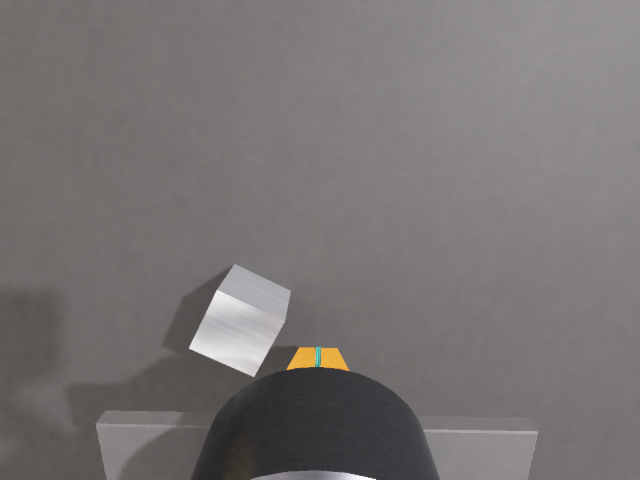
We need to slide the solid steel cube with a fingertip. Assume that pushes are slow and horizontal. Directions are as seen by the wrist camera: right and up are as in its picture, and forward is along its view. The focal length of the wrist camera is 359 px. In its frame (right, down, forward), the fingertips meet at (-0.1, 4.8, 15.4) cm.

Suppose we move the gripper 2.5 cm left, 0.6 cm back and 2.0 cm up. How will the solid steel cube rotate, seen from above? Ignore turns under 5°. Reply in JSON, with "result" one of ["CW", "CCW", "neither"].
{"result": "CCW"}
